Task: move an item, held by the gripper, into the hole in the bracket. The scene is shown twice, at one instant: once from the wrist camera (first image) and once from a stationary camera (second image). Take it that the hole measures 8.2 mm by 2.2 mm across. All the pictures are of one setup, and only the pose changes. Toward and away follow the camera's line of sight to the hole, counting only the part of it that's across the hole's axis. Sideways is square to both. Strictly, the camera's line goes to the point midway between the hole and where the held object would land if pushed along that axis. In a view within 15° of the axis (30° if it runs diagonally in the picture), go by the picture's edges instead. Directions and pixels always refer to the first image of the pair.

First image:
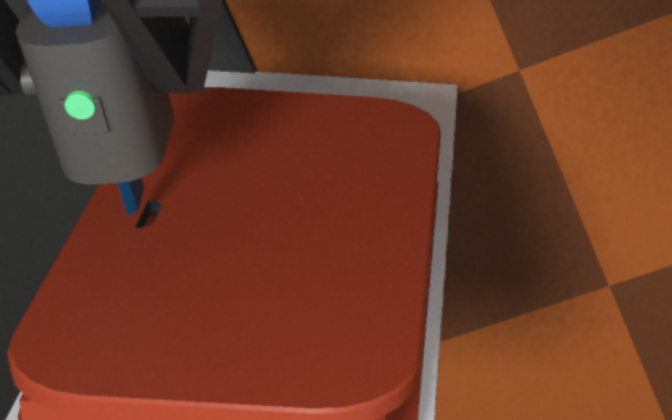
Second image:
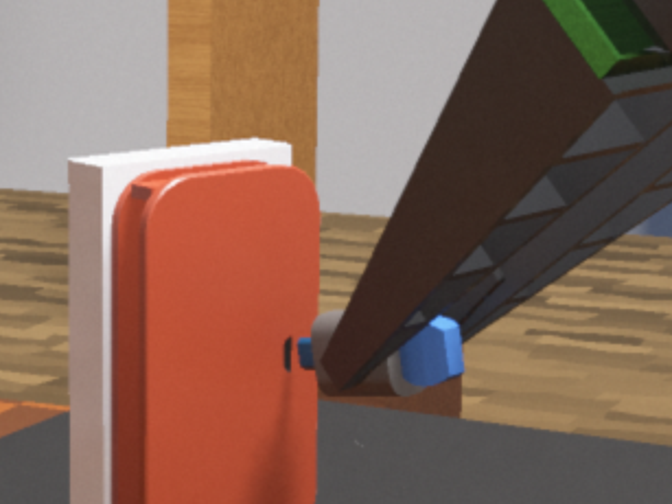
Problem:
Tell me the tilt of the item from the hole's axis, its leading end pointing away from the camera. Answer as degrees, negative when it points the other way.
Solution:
+8
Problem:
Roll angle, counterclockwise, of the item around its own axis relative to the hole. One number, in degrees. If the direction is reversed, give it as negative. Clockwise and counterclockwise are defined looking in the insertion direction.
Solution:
+2
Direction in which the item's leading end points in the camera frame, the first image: [0.05, 0.74, 0.67]

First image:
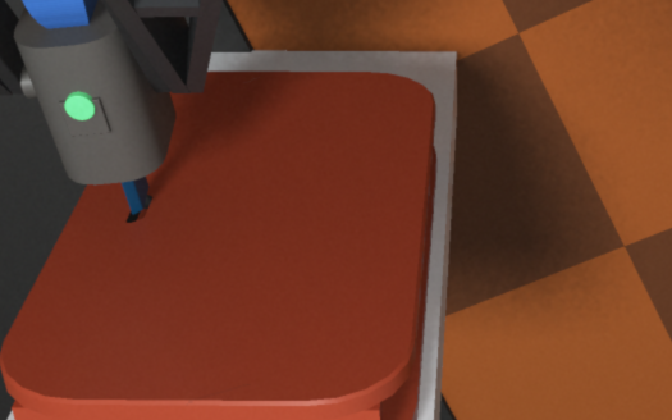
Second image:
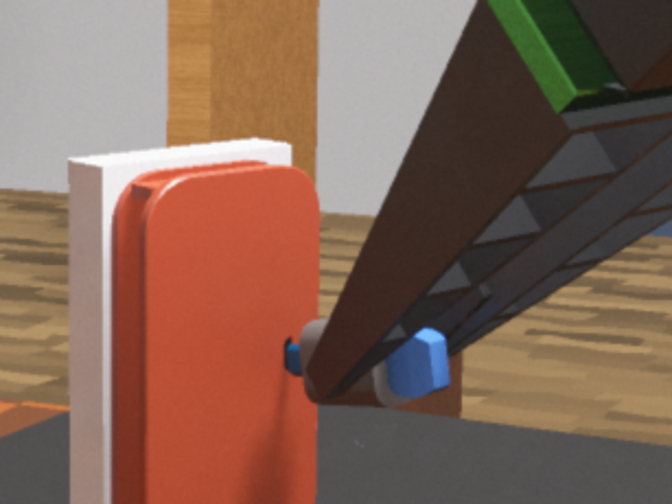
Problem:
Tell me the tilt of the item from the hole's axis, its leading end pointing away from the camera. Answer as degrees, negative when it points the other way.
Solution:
+7
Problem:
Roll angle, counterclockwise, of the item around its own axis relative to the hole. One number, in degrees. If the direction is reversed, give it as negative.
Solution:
+2
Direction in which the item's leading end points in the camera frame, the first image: [0.09, 0.73, 0.67]

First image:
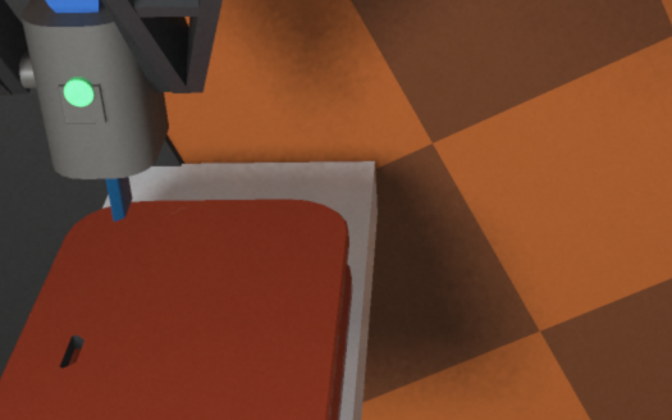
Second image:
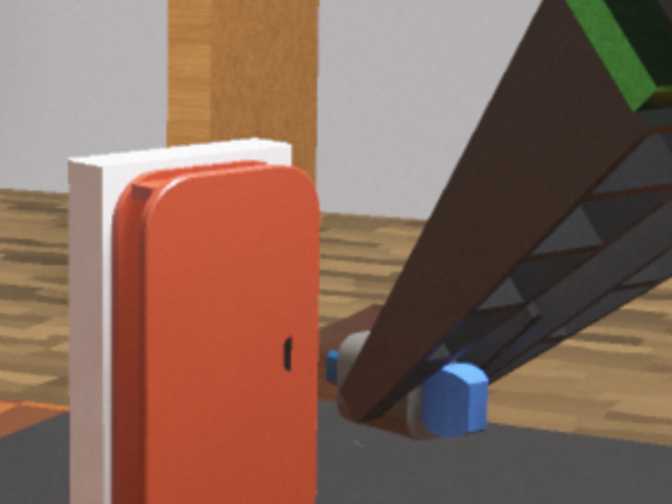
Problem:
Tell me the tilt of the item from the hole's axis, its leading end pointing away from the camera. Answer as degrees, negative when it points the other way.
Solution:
0
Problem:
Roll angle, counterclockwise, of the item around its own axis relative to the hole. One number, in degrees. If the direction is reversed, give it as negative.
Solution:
0
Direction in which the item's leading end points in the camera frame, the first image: [0.00, 0.83, 0.56]
